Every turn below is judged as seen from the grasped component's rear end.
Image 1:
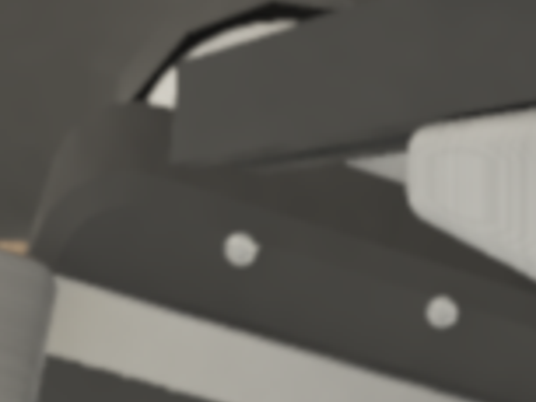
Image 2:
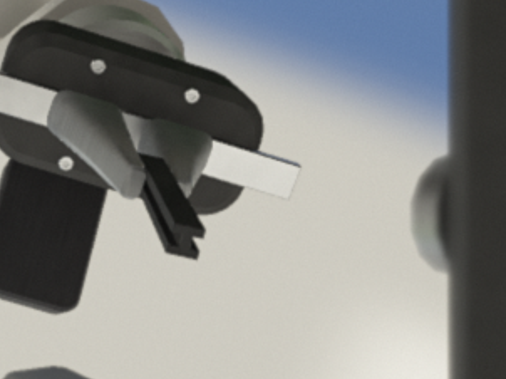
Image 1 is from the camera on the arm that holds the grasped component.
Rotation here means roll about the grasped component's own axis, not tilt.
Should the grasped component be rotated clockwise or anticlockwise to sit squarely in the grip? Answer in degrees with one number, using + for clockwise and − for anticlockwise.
-4
